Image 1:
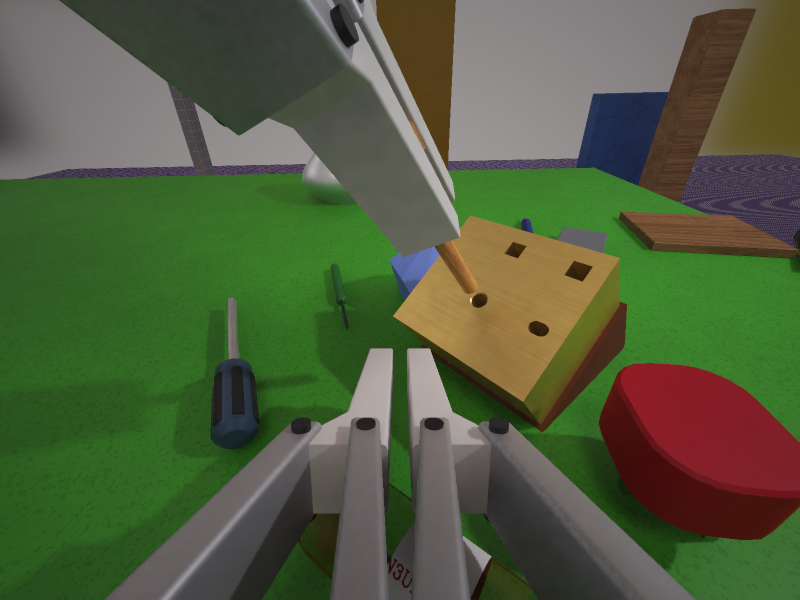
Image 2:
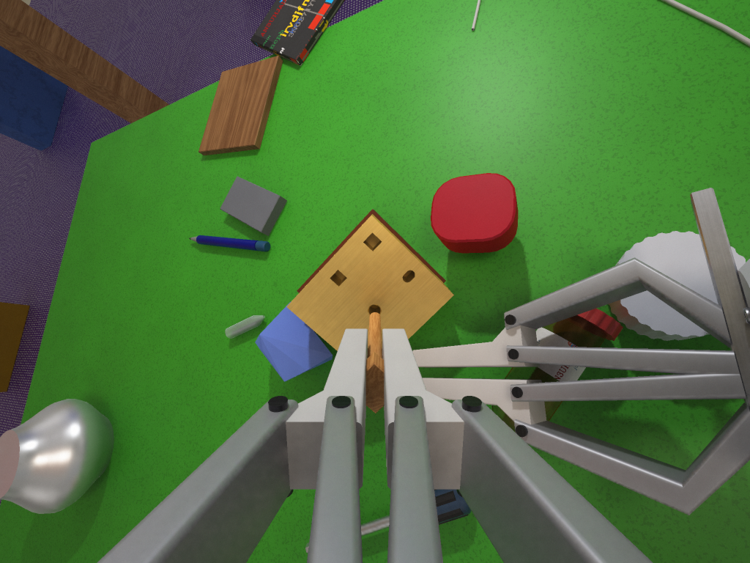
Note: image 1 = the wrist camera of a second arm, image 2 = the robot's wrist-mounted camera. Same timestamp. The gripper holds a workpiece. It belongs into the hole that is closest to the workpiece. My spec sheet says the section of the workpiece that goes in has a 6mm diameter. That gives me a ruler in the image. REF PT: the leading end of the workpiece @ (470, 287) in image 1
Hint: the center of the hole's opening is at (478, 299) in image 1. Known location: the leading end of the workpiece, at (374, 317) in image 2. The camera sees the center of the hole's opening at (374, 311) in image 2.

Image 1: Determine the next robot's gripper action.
It's lined up and straight, so slide it straight in.
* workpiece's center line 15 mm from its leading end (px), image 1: (457, 266)
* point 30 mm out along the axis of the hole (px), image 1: (454, 259)
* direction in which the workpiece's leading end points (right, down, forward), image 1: [0.47, 0.48, 0.74]
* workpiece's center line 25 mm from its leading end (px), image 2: (374, 334)
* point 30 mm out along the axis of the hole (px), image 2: (374, 329)
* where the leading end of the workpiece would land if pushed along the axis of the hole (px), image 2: (375, 311)
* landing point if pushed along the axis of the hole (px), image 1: (478, 300)
